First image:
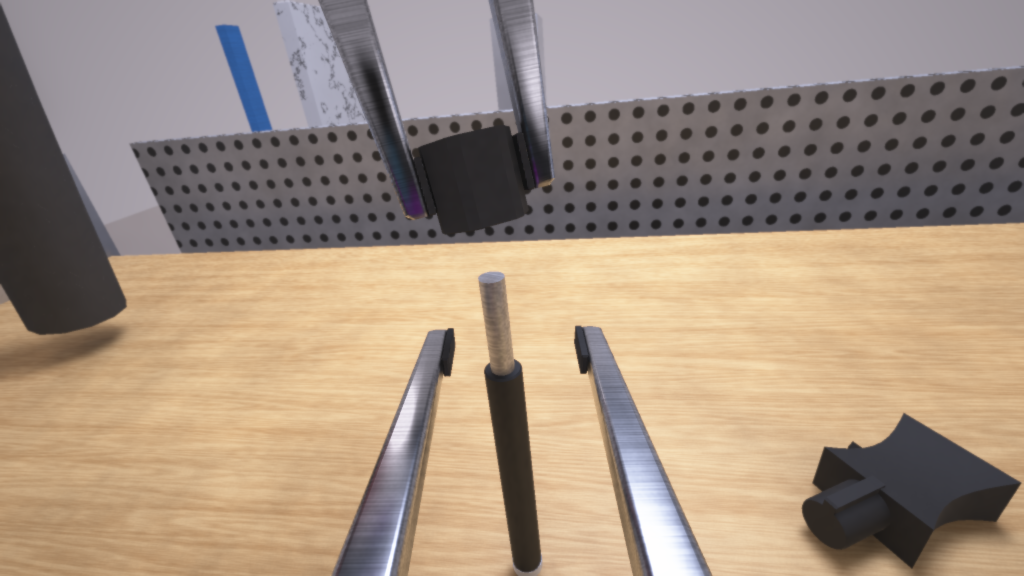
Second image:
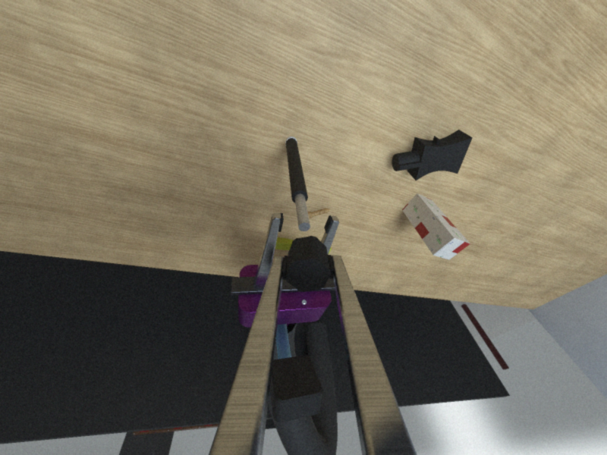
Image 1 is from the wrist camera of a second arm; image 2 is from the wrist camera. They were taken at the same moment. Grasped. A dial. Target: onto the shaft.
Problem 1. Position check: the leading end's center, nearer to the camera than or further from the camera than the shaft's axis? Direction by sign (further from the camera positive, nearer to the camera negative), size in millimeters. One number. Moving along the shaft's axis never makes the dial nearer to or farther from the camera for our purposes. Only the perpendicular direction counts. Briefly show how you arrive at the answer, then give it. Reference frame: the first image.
The first image: leading end at [486, 222], shaft at [491, 277]
The second image: leading end at [307, 251], shaft at [304, 227]
Let g be the gap along the axis, d the offset away from the first image's camera, and s the offset to the right in the first image
s ≈ 0.5 mm
In the first image it looks 14.6 mm out along the axis: 0.9 g + 0.43 d = 14.6
In the second image it looks 15.3 mm out along the axis: 0.68 g - 0.71 d + 0.17 s = 15.3
Solving: g = 18.2 mm, d = -4.0 mm
So: -4.0
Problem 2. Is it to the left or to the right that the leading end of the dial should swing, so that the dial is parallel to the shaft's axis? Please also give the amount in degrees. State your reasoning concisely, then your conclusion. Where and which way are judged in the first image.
Leading end at [486, 222]
20 mm back along its center line: [466, 146]
If it were straight, that would be at [476, 145]
The difference has a component of 10.1 px to the left
At about 3.99 px/mm, that's 10.1 / 3.99 = 2.5 mm
Its tail end leans asin(2.5 / 20) = 7° that way, so its leading end points to the right
So: 7° left
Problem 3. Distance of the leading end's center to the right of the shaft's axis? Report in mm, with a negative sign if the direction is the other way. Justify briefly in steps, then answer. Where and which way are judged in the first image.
Leading end at [486, 222], shaft at [491, 277]
Gap along the axis ≈ 18.2 mm
Pushed straight on, it lands at [494, 282]
Its miss has a component of 1.9 px to the right
Scale that way ≈ 3.45 px/mm
Offset = 1.9 / 3.45 = 0.6 mm
So: 0.6
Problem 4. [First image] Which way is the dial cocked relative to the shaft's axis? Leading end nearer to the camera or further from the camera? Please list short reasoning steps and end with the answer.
If it were straight, the dial would be seen about 71° from end-on
It's seen about 84° from end-on
Its tail end leans 84 - 71 = 13° further from the camera, so its leading end points nearer to the camera
So: nearer
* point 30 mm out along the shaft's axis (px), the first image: [478, 175]
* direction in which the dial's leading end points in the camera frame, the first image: [0.23, 0.94, 0.26]
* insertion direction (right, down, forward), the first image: [0.09, 0.88, 0.46]
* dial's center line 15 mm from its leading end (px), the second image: [307, 267]
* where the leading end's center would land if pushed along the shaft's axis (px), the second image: [304, 231]
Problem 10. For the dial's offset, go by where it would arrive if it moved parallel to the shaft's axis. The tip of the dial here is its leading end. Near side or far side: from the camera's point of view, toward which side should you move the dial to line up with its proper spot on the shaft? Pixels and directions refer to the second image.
Near side
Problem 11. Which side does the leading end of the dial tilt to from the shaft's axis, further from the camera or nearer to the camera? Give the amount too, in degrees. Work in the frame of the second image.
14° further
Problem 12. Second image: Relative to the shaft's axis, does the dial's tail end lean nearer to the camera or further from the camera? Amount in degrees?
14° nearer
